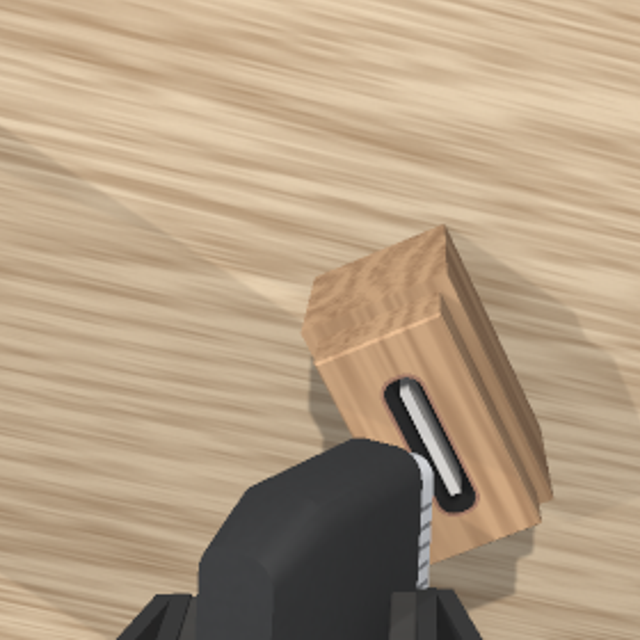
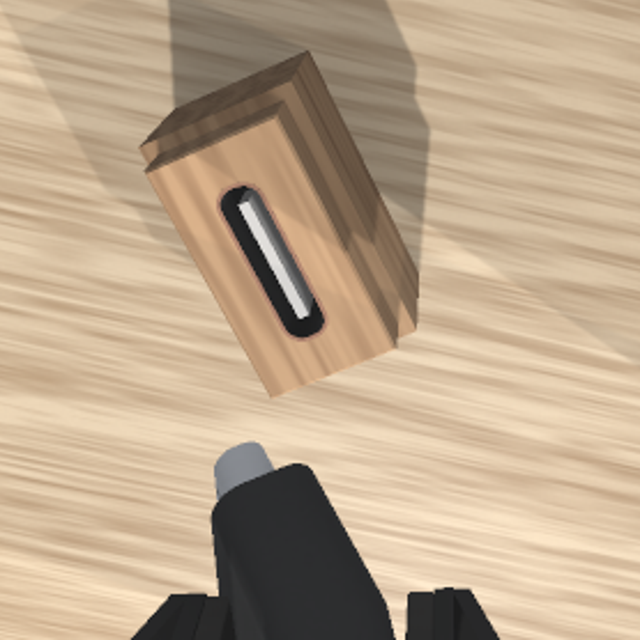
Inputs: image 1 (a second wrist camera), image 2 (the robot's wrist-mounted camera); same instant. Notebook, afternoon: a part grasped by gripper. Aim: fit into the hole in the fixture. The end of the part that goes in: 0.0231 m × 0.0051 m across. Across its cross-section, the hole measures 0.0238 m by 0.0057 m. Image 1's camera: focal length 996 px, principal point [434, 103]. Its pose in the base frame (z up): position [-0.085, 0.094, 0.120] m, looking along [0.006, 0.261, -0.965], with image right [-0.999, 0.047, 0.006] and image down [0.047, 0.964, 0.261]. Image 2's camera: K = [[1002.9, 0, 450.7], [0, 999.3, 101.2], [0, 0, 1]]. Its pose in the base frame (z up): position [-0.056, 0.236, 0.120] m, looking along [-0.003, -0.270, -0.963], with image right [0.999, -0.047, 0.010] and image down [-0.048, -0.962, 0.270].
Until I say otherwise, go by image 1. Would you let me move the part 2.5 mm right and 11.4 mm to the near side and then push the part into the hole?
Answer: No. That move goes the wrong way. Swing the part's tail end 30.1° right and 16.4° to the far side, pivoting on its leading end. Twist it 22.7° counterclockwise, as seen from its tail end. Move the part 2.5 mm right and 11.4 mm to the far side. Then push it straight in.
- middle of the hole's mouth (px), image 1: [430, 446]
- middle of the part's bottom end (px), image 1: [409, 562]
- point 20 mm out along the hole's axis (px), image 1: [431, 542]
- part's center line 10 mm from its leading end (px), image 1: [355, 601]
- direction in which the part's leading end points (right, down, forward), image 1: [0.49, 0.02, 0.87]
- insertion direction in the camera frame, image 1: [-0.01, -0.26, 0.97]
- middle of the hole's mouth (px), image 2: [273, 263]
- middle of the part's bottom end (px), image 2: [243, 520]
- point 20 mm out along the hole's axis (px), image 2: [245, 336]
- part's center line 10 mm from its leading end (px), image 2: [280, 600]
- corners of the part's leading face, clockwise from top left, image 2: [211, 453], [262, 434], [270, 578], [226, 598]
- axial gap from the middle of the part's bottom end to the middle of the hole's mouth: 37.3 mm
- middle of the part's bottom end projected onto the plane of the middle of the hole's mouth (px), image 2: [294, 339]
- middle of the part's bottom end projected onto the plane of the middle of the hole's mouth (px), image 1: [413, 375]
